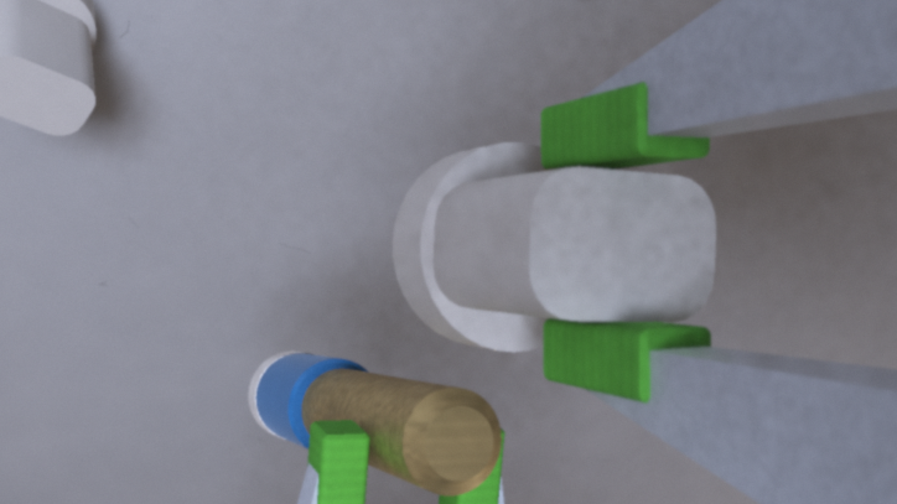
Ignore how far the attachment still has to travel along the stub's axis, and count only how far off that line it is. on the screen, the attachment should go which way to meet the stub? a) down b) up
a
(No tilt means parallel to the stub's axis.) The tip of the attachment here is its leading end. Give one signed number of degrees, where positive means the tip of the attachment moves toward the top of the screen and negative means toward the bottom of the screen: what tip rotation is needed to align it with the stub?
-3
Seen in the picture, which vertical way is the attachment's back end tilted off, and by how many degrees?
Down, 3°
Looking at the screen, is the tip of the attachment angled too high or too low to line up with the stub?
Too high
